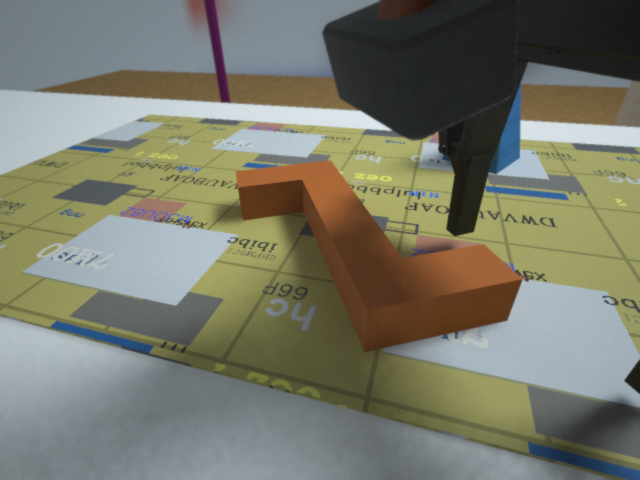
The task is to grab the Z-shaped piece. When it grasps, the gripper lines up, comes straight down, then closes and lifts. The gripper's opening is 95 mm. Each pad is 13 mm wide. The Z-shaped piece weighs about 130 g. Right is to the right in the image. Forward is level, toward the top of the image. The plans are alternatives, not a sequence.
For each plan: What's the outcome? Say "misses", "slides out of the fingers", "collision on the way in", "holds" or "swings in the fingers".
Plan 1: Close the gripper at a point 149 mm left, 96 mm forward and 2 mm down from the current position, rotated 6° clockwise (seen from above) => holds
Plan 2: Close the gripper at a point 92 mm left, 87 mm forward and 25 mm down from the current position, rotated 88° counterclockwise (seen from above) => collision on the way in
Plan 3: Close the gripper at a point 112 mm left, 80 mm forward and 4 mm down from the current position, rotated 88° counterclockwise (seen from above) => holds
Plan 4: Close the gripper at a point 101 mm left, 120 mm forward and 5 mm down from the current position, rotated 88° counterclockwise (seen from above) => collision on the way in
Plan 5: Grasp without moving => misses
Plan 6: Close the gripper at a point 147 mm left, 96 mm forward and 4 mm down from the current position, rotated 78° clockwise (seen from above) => collision on the way in
